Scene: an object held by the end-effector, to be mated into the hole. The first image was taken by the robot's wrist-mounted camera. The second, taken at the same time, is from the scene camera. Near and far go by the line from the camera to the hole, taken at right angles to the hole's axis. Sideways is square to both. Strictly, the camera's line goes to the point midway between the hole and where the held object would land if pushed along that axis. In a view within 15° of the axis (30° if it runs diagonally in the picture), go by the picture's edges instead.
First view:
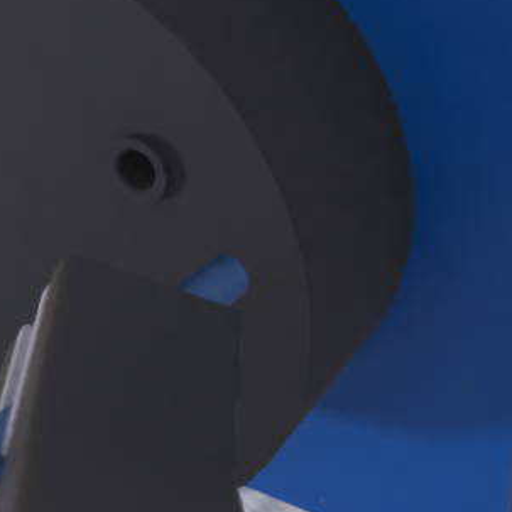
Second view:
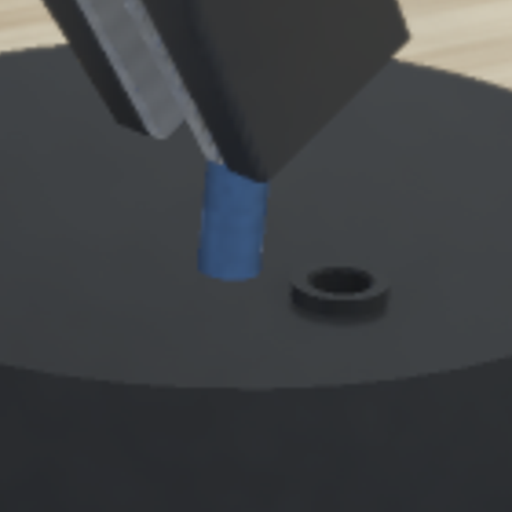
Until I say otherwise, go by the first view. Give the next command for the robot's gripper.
Swing the object's tail end 4° toward the bottom of the picture and 2° nearer to the camera, pivoting on its tip. Shift the object 15.4 mm toward the top of the picture and 8.3 mm further from the camera. Then guide it straight in.
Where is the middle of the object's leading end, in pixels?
(228, 275)
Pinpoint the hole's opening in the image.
(135, 171)
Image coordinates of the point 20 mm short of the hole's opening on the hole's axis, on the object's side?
(17, 253)
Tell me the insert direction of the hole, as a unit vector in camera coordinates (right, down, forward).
[0.44, -0.37, 0.82]
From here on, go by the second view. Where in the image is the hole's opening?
(340, 280)
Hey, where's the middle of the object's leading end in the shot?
(228, 268)
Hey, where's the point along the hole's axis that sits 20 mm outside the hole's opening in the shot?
(354, 56)
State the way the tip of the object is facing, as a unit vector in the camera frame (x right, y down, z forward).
[-0.12, 0.97, 0.22]
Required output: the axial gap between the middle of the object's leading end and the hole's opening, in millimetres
7.1 mm
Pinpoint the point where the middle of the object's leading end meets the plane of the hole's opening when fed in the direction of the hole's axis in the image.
(224, 351)
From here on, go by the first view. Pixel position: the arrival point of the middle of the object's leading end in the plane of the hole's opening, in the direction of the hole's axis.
(262, 244)
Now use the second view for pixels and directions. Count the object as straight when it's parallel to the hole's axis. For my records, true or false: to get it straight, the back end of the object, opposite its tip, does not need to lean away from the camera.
True
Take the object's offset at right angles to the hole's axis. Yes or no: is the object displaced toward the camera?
Yes
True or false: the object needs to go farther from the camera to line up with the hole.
True
